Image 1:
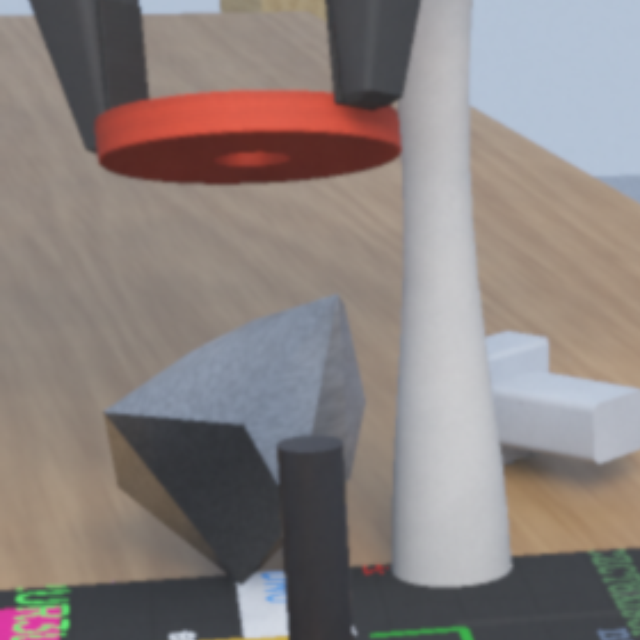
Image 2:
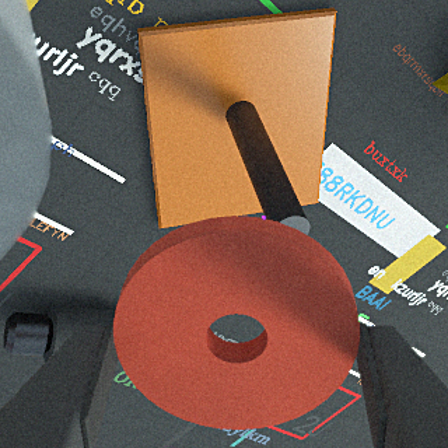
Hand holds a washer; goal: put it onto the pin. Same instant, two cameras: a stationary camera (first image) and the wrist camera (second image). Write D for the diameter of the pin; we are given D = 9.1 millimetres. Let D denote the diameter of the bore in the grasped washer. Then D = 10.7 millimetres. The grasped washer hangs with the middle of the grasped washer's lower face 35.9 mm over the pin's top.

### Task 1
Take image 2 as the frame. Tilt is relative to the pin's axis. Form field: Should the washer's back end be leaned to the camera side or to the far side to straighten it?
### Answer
The back end should be leaned 17.0° to the far side.
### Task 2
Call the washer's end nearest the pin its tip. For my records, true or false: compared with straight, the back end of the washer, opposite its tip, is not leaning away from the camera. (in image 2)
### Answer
True
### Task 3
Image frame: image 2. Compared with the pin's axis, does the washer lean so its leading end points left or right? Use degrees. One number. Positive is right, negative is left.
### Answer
10.0
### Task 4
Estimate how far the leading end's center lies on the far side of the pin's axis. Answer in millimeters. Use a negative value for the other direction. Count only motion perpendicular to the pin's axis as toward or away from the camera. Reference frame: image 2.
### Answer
-21
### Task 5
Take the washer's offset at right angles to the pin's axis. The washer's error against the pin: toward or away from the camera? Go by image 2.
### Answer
Toward
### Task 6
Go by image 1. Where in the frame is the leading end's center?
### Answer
(252, 159)
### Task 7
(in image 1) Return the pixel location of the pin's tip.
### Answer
(309, 443)
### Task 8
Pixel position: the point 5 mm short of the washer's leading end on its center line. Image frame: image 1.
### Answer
(249, 125)
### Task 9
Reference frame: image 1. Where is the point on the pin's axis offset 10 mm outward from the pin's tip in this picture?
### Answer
(305, 374)
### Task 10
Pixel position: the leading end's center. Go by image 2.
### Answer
(237, 318)
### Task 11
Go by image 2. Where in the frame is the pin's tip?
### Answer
(291, 230)
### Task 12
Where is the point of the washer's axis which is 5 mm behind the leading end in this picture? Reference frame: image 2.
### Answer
(236, 336)
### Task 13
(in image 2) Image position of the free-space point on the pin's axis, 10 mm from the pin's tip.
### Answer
(304, 260)
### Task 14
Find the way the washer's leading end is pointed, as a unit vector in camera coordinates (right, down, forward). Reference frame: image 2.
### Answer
[0.00, -0.47, 0.88]
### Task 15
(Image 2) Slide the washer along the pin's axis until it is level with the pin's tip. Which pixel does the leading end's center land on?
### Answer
(198, 193)
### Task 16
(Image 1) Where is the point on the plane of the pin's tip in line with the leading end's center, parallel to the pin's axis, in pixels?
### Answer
(267, 399)
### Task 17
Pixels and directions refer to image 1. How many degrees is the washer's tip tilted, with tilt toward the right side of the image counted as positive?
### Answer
1.6°
